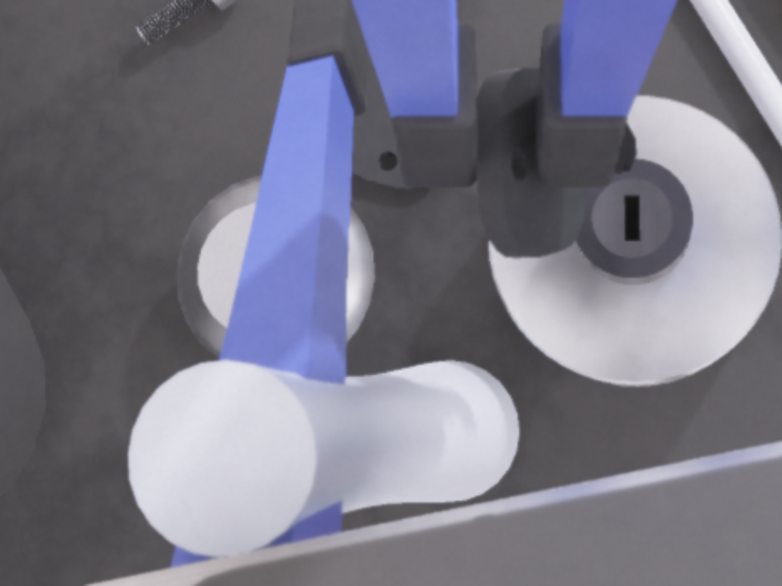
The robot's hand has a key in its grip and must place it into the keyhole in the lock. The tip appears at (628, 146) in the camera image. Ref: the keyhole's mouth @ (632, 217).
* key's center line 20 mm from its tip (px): (569, 156)
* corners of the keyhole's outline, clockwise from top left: (623, 195), (639, 194), (640, 240), (625, 241)
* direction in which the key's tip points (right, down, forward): [0.48, -0.13, 0.87]

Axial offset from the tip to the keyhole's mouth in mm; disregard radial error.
Unclear when looking along the axis: roughly 19 to 43 mm. A look from the side would help.
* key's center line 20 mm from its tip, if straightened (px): (626, 116)
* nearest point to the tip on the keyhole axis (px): (628, 182)
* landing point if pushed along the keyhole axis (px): (632, 188)

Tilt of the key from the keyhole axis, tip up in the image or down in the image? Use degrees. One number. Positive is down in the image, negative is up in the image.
-13

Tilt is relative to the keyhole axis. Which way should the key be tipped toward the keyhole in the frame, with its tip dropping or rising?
dropping

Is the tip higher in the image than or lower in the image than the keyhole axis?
higher

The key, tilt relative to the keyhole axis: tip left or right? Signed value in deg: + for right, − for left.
22
